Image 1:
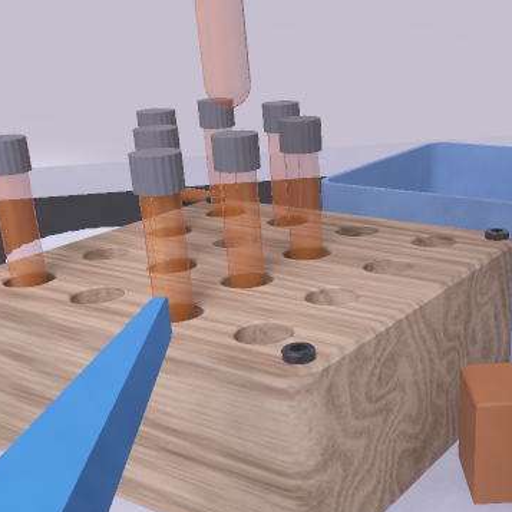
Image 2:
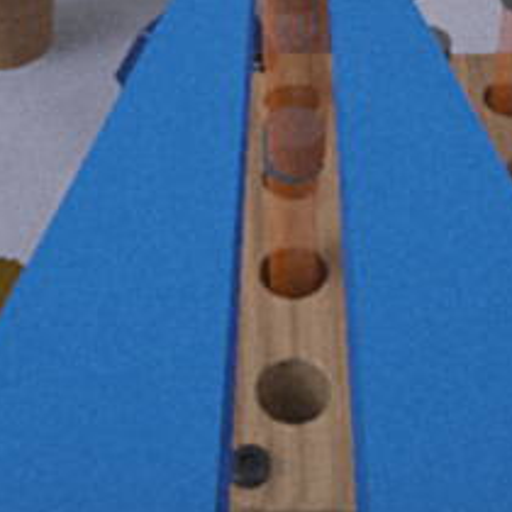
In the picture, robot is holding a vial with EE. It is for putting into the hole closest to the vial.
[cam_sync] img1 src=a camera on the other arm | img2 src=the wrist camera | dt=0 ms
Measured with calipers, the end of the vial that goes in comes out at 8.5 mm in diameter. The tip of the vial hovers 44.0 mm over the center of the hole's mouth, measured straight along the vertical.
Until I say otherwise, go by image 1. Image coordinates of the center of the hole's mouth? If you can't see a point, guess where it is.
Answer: x=264, y=332

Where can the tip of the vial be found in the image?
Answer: x=230, y=107

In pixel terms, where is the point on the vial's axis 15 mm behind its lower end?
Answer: x=220, y=20

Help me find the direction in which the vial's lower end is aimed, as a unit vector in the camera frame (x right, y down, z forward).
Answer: [0.05, 0.91, 0.40]

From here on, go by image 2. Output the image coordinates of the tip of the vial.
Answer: x=298, y=169

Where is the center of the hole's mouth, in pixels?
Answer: x=294, y=389

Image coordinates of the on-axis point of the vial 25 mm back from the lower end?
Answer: x=295, y=29

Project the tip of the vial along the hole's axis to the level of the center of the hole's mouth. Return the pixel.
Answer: x=297, y=367

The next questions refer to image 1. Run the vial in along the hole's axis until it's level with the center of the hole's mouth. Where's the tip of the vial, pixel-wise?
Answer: x=249, y=327

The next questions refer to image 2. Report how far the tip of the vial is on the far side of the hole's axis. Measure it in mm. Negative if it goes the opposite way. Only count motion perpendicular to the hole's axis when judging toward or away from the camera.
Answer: 4

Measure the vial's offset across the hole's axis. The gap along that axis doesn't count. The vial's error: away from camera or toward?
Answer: Away from the camera.

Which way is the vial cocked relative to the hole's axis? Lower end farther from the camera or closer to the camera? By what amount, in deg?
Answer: Closer, 0.3°

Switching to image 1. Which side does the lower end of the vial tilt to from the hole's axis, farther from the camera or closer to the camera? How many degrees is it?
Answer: Farther, 0.6°
